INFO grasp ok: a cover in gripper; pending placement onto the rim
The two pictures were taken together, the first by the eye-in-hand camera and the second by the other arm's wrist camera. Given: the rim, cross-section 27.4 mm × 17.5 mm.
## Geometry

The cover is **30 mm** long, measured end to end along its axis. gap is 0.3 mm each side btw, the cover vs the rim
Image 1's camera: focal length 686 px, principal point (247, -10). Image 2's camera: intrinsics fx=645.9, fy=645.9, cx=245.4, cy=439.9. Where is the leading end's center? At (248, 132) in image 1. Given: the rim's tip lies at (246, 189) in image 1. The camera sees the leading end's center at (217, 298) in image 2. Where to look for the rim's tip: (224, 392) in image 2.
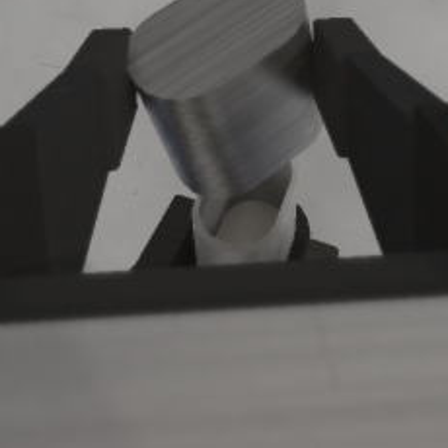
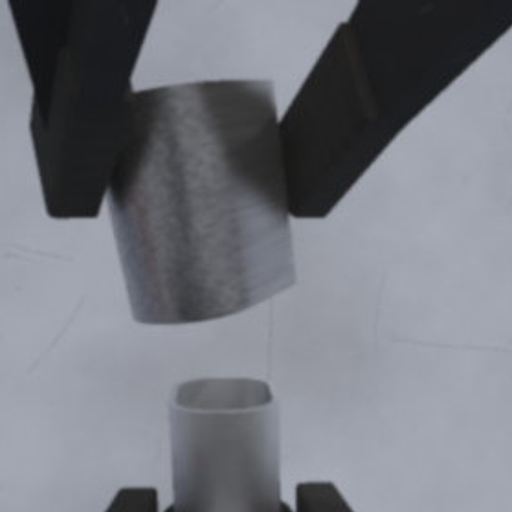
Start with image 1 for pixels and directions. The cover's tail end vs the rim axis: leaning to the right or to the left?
Left

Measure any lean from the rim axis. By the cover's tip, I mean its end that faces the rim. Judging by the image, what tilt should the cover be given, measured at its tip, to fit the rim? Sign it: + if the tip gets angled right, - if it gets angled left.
-10°

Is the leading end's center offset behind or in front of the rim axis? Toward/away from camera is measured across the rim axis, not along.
Behind

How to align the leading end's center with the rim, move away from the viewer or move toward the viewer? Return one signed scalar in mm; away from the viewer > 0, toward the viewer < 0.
-3

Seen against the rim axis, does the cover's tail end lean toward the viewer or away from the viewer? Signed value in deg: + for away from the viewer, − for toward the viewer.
-4

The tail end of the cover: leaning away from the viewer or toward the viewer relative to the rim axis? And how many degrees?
4° toward

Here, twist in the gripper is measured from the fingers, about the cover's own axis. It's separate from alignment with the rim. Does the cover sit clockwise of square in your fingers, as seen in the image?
No

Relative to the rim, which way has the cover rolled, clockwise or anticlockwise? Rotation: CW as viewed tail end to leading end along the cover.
Clockwise

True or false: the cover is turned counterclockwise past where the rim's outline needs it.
False
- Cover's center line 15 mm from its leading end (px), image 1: (232, 83)
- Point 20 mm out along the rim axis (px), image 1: (245, 126)
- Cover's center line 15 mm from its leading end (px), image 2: (201, 201)
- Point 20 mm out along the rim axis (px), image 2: (220, 267)
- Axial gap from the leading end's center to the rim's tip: 15 mm
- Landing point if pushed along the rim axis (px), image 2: (220, 389)
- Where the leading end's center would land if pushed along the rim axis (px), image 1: (248, 178)
